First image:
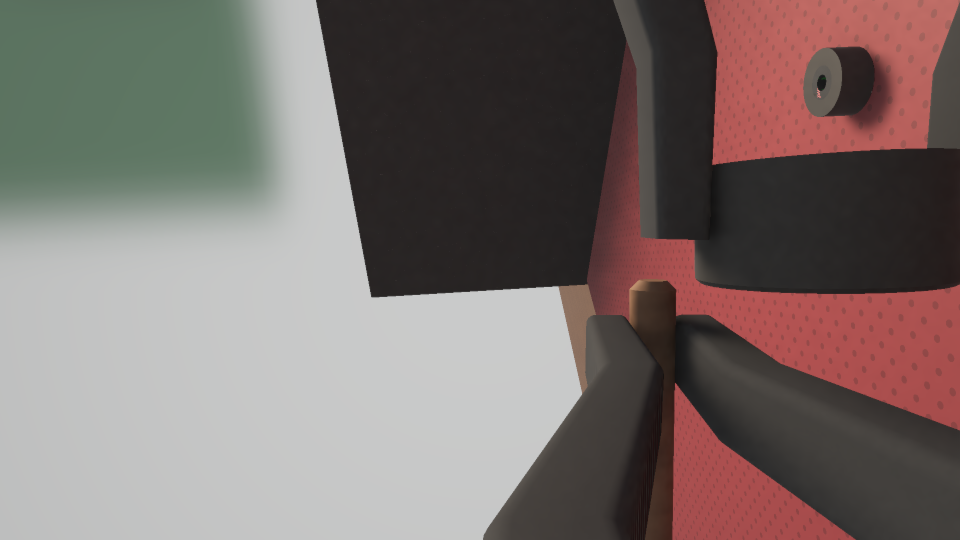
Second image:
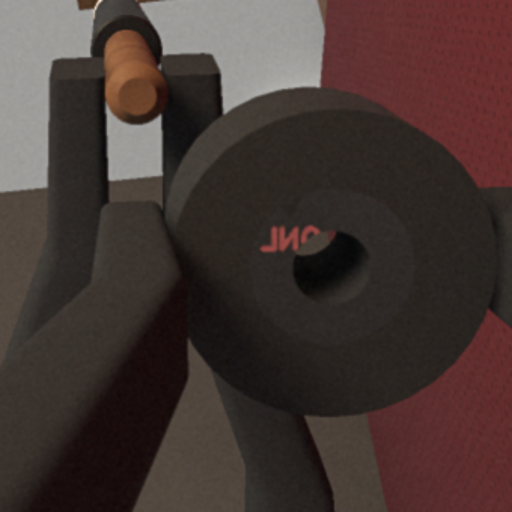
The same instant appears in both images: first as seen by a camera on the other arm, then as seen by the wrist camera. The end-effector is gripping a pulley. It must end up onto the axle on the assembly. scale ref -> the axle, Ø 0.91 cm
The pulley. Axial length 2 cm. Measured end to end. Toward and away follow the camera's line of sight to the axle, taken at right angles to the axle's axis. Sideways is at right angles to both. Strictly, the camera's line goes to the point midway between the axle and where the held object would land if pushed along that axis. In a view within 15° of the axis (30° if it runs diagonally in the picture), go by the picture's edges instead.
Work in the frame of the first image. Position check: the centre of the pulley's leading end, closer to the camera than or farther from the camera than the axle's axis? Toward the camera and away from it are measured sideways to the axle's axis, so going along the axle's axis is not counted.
closer
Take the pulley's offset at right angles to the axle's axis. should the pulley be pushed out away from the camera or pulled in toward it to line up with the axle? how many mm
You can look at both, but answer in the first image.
pushed out away from the camera, 10 mm
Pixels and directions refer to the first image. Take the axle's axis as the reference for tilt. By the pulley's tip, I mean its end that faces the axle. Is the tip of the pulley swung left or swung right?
It's swung right.
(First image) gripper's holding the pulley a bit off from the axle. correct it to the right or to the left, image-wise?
to the left
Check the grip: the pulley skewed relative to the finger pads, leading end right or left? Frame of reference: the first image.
right
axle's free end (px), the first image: (652, 280)
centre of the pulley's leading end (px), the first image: (818, 280)
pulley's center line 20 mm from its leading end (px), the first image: (818, 162)
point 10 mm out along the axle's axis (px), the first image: (653, 230)
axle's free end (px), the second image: (137, 96)
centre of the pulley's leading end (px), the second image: (304, 223)
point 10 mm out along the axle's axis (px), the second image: (140, 107)
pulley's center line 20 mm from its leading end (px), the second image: (331, 267)
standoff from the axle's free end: 1 mm
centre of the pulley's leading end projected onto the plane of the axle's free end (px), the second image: (302, 220)
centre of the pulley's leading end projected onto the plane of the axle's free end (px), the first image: (818, 289)
